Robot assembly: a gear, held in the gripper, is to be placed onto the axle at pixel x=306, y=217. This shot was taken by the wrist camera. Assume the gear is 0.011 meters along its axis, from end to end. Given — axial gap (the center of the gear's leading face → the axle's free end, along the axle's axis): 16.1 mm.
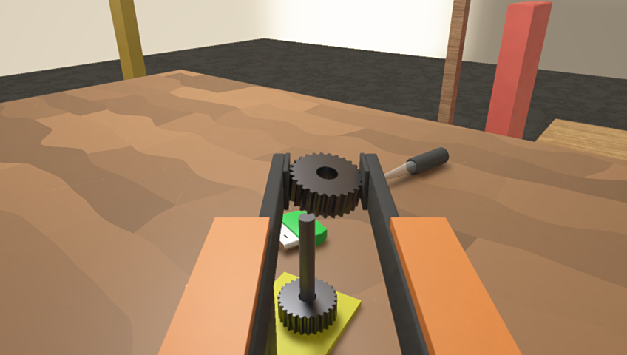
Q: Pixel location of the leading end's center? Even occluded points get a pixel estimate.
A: (323, 194)
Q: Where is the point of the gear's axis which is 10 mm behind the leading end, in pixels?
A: (326, 174)
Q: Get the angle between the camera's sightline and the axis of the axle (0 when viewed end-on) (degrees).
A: 59
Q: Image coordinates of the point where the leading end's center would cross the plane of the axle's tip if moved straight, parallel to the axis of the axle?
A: (323, 228)
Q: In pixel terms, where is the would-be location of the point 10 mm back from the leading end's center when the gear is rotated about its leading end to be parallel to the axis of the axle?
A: (323, 171)
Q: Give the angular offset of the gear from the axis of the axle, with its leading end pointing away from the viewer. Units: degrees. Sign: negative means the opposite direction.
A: 10
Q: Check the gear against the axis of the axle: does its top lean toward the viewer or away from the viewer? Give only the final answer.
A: toward
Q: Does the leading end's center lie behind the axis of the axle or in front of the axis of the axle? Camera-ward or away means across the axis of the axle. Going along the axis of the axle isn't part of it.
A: in front
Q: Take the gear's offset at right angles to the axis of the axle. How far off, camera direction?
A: 9.3 mm too close to the camera.
